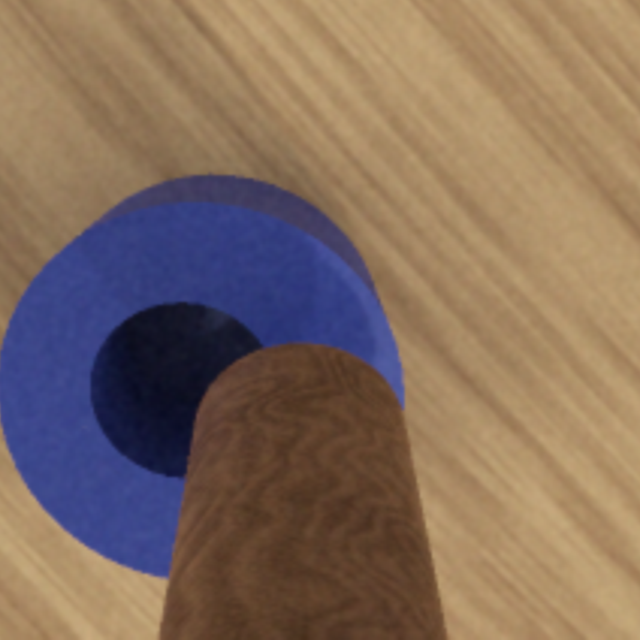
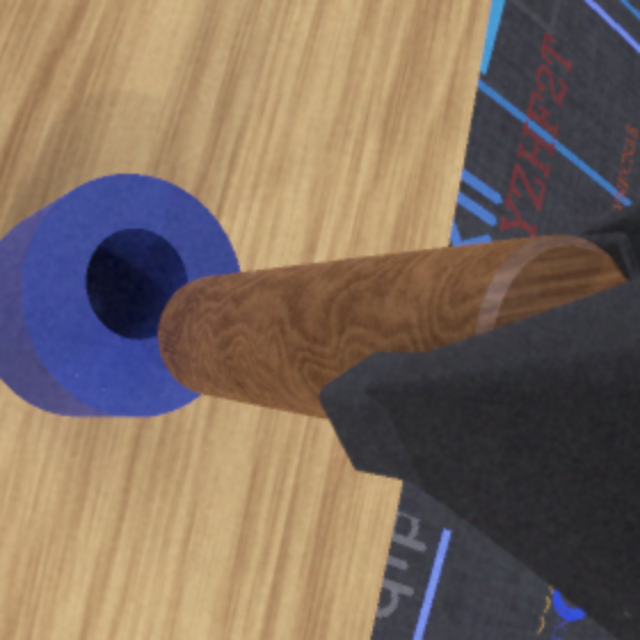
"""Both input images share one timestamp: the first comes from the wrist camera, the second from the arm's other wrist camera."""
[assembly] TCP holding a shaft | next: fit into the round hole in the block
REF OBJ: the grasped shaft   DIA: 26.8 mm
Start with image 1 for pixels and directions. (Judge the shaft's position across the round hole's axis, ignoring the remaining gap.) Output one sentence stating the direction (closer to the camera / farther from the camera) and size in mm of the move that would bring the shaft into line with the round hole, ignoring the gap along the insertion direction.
Move it 2.7 mm farther from the camera.
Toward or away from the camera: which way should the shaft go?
Away from the camera
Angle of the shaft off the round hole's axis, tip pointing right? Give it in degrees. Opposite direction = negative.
-1
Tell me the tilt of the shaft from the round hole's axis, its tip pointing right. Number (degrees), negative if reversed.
-1
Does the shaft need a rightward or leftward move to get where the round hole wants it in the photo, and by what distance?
Leftward, 16.4 mm
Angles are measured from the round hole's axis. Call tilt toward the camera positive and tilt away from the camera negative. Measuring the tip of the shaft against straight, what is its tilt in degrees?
+9°
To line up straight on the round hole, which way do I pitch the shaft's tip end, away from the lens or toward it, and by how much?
Away from the lens, 9°
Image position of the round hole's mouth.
(183, 392)
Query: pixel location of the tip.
(300, 431)
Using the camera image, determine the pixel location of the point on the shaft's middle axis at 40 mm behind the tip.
(302, 604)
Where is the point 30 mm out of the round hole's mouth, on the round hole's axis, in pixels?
(162, 455)
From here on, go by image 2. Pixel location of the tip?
(212, 335)
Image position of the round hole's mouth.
(138, 283)
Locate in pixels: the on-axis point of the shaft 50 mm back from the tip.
(311, 339)
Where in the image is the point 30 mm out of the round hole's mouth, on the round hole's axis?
(195, 266)
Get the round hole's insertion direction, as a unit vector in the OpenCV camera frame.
[-0.59, 0.06, 0.80]
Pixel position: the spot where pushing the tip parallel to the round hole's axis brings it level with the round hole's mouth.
(172, 341)
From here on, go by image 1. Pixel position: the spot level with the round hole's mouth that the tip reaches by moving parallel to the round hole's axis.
(299, 390)
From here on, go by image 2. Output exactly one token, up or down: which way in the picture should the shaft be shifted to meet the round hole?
up
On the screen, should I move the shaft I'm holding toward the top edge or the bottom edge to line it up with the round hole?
top
